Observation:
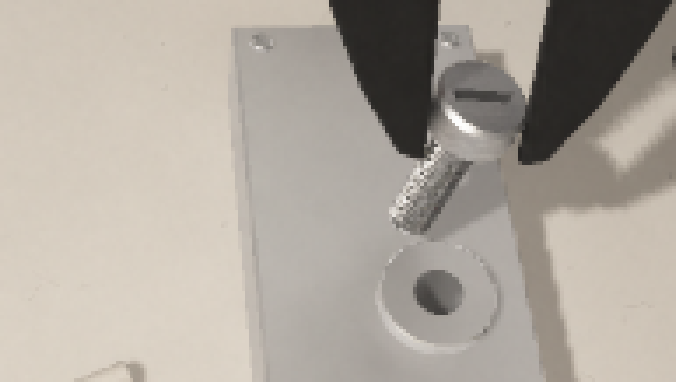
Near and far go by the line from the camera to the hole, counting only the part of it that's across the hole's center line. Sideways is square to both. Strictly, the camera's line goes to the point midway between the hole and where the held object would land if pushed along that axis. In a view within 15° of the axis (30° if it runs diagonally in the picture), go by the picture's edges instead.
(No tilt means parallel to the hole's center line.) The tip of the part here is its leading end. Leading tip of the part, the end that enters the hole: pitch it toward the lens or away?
Away

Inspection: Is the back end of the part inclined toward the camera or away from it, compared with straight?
The back end is inclined 3.8° away from the camera.

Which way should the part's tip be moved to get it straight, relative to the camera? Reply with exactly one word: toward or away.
away

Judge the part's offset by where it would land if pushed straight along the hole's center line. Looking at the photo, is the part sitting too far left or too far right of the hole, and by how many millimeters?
Too far left, 9.6 mm

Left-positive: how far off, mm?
9.6 mm

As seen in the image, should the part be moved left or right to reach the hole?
Right

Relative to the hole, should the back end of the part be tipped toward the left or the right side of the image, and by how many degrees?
Toward the left side, 7.6 degrees

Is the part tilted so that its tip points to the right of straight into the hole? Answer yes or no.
no

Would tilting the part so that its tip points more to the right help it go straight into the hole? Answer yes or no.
yes

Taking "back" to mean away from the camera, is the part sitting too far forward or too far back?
too far back

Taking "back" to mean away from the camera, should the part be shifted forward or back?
forward
